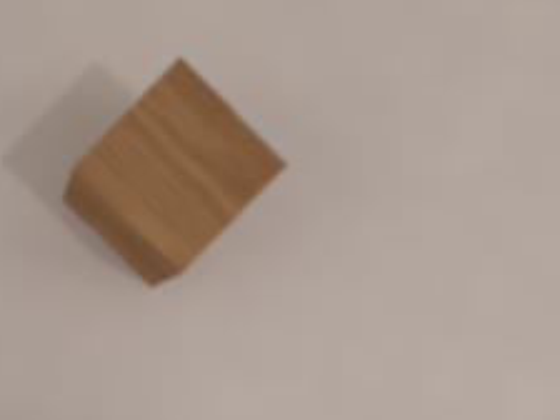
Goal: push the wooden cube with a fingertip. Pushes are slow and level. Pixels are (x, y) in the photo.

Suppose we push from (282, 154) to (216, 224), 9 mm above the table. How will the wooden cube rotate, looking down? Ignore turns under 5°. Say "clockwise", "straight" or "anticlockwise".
clockwise
